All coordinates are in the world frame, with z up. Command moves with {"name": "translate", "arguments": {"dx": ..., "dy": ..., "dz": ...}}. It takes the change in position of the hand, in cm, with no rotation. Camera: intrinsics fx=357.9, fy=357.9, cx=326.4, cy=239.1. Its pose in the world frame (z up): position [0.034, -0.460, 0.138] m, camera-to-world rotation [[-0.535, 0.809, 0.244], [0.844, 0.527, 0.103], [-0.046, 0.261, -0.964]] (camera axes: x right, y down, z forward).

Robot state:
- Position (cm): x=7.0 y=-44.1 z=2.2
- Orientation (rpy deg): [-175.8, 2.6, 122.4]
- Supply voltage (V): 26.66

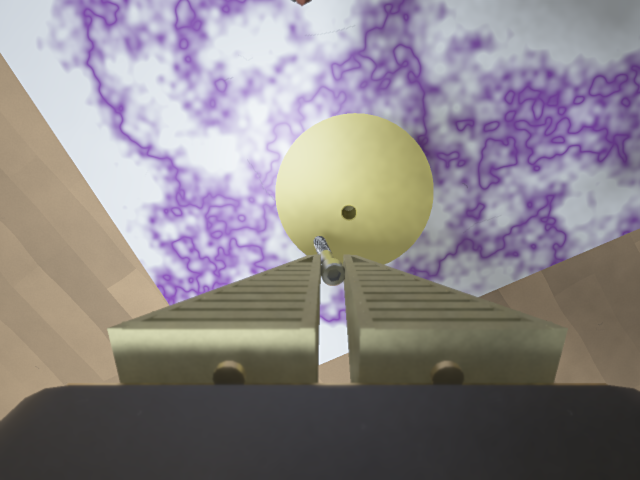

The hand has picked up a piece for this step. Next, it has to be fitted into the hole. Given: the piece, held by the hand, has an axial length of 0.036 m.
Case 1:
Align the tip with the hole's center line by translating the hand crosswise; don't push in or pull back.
{"name": "translate", "arguments": {"dx": -1.4, "dy": 0.5, "dz": 0.0}}
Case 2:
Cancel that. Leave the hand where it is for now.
{"name": "translate", "arguments": {"dx": 0.0, "dy": 0.0, "dz": 0.0}}
